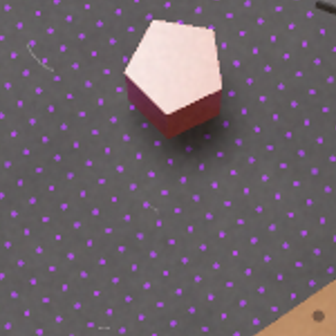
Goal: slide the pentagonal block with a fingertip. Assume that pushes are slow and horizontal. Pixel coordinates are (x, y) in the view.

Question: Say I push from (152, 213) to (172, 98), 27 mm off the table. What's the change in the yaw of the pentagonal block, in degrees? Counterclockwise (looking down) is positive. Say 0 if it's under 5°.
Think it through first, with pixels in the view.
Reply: In the view, it goes mostly up.
The center of mass is at (176, 78).
The push's line passes through the center of mass.
Pushing up, through the center of mass, slides it with almost no turn.
Answer: 0
